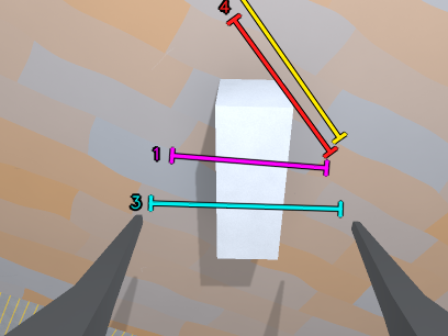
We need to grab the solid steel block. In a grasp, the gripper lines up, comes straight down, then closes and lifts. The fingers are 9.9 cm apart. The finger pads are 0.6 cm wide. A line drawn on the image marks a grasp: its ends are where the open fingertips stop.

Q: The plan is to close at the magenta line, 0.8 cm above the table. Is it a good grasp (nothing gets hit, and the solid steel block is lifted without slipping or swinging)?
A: Yes
